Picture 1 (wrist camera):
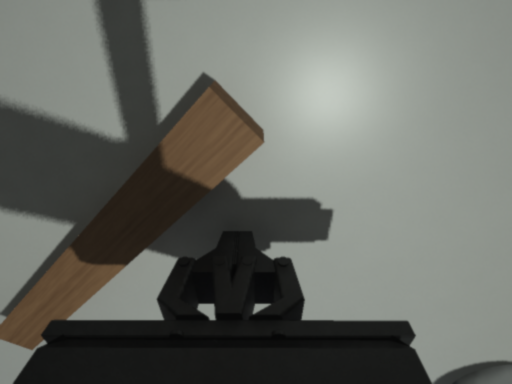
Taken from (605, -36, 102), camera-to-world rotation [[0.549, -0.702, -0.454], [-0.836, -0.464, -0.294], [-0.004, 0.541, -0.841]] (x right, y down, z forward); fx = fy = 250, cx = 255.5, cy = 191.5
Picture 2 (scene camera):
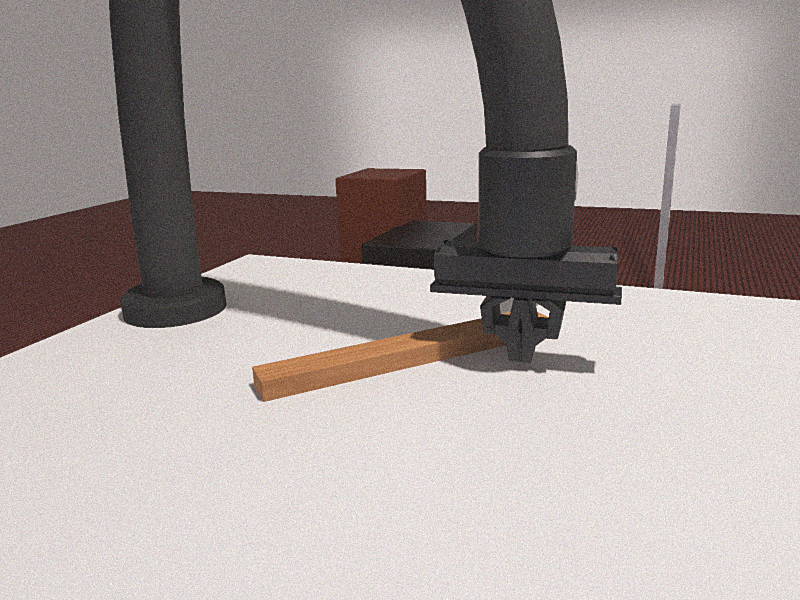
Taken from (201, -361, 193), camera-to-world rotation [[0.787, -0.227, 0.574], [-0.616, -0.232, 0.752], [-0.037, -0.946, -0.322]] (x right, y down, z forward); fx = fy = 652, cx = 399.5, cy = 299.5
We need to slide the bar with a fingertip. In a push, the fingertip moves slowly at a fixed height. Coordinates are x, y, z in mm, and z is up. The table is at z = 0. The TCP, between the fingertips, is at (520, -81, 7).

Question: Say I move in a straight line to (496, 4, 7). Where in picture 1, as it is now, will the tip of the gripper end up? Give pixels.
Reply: (57, 205)

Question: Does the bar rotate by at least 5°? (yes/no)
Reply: yes

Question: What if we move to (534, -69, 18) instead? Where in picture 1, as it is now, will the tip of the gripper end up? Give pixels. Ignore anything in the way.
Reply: (231, 235)

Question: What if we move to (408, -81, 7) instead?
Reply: (158, 339)
